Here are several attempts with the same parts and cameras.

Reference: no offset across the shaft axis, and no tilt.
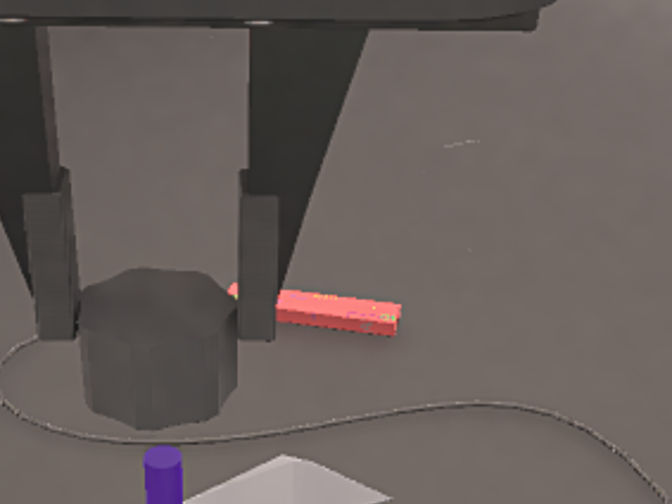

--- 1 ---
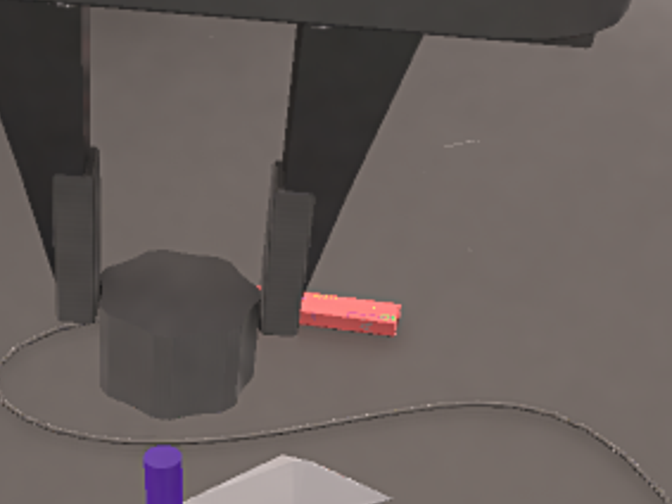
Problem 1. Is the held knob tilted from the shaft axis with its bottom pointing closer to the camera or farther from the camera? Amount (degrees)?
3° farther
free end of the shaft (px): (162, 456)
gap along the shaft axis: 0.0202 m

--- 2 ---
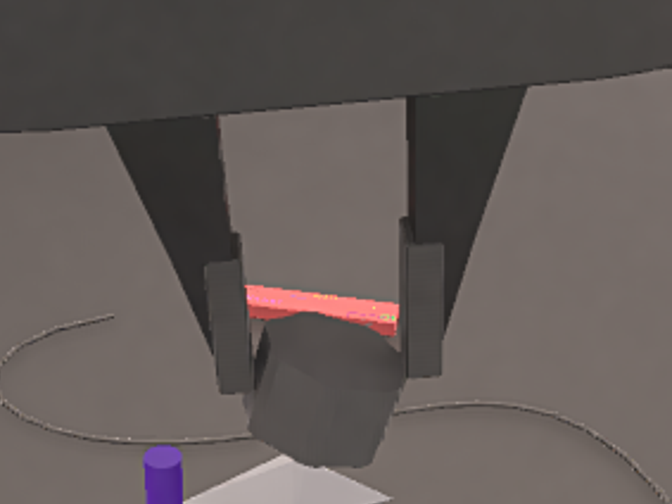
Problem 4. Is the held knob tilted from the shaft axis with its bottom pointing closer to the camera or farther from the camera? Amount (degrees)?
2° closer
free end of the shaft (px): (162, 456)
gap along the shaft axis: 0.0056 m

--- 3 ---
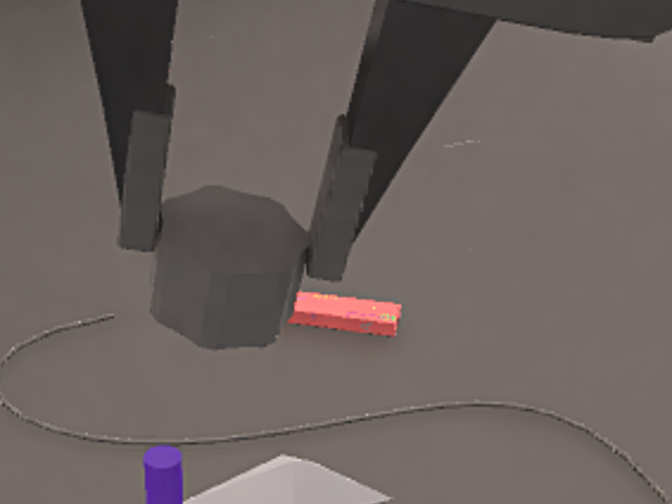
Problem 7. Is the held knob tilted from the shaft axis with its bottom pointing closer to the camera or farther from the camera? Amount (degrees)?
8° farther
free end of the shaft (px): (162, 456)
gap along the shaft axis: 0.0243 m

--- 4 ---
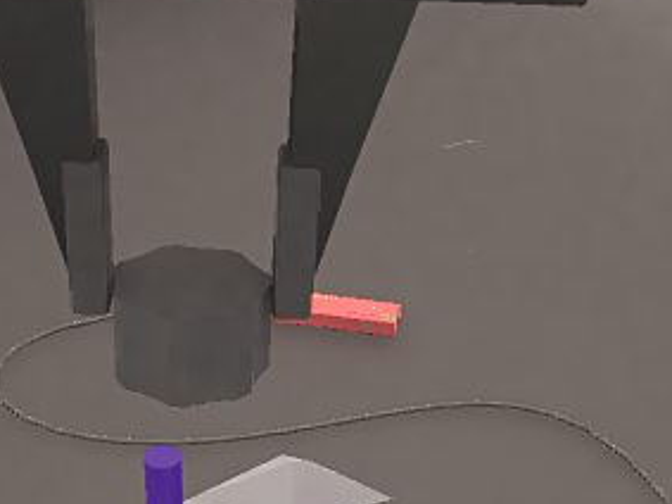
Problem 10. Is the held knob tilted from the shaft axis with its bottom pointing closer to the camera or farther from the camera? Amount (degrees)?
1° closer
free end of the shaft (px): (162, 456)
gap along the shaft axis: 0.0210 m

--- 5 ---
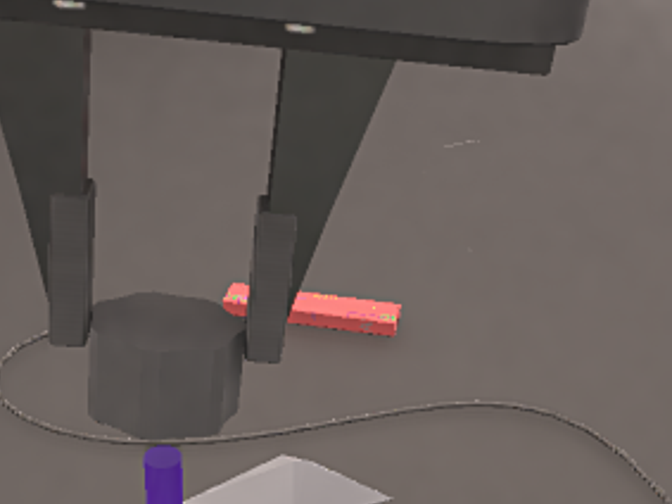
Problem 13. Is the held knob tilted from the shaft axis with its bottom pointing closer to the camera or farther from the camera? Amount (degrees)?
8° closer
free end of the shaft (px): (162, 456)
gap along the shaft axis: 0.0121 m

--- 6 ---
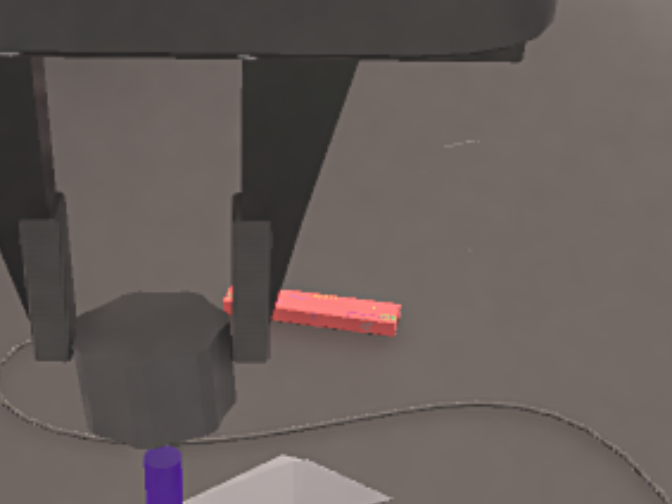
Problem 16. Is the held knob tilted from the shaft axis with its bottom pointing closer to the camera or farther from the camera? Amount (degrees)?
3° closer
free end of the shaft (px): (162, 456)
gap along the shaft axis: 0.0119 m

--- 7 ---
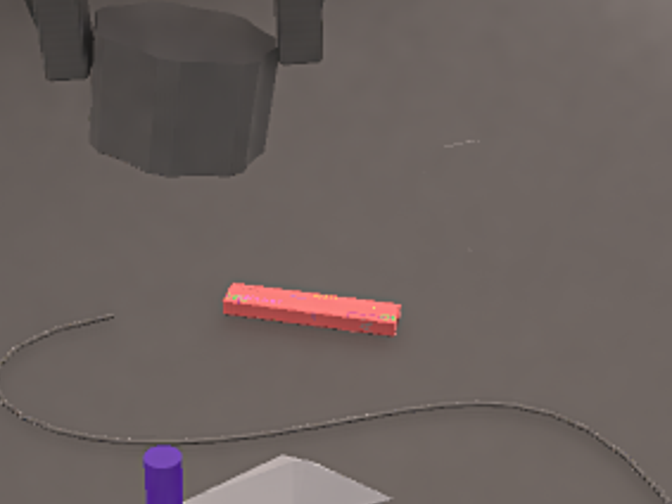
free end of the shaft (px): (162, 456)
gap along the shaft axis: 0.0646 m
